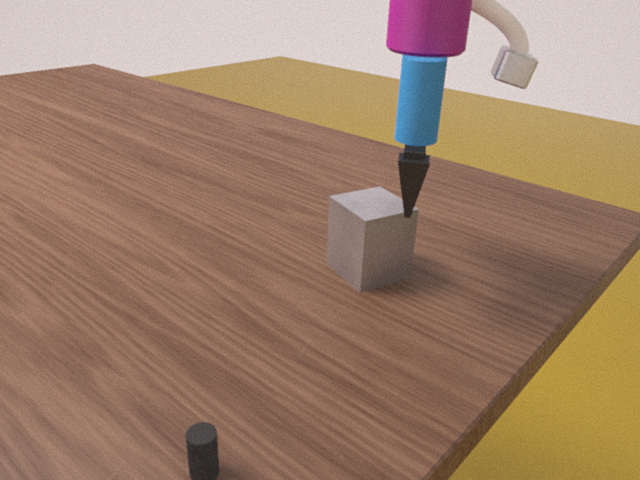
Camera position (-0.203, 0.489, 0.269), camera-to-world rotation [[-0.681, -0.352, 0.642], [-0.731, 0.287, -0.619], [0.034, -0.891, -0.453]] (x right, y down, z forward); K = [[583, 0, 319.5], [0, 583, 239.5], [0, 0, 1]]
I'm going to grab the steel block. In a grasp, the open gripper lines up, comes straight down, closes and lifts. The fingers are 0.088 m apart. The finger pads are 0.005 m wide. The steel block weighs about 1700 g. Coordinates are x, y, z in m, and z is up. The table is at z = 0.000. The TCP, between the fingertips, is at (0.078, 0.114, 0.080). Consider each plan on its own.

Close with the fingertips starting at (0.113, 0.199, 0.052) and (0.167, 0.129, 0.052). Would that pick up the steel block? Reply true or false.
false

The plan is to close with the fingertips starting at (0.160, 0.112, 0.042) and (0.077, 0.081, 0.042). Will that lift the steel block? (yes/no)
no
